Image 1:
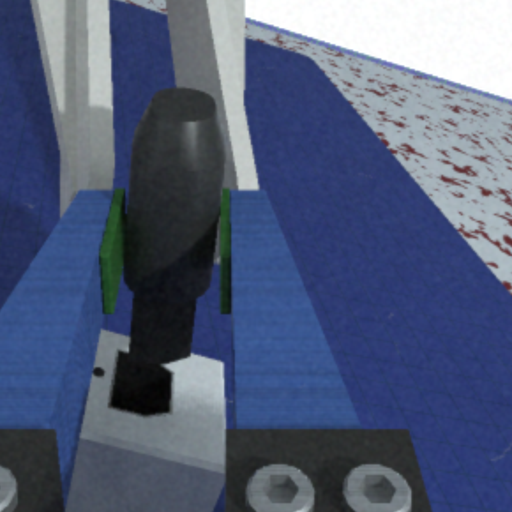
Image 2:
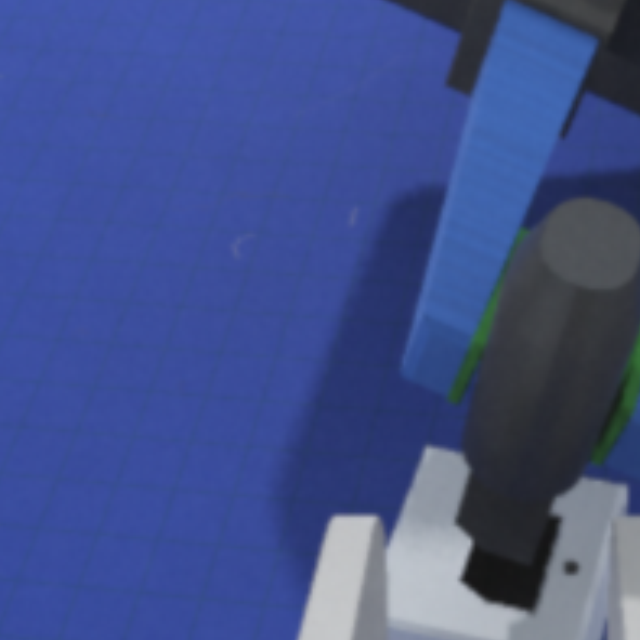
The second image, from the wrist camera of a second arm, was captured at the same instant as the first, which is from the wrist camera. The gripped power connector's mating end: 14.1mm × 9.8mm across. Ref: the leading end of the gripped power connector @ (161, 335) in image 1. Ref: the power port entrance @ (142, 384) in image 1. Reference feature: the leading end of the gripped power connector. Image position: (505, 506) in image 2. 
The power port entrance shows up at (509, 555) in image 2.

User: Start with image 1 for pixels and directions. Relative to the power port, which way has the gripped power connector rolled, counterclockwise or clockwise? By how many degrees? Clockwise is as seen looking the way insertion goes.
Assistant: 0 degrees
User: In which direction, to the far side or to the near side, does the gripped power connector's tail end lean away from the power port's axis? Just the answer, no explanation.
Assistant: near side
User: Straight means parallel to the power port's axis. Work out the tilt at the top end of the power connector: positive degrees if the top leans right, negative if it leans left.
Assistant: -12°
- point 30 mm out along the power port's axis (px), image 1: (198, 234)
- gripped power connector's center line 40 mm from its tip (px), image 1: (182, 116)
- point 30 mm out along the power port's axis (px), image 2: (497, 398)
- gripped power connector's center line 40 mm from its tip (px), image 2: (587, 258)
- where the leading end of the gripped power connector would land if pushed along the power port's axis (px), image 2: (508, 555)
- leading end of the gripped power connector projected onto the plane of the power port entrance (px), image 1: (143, 384)
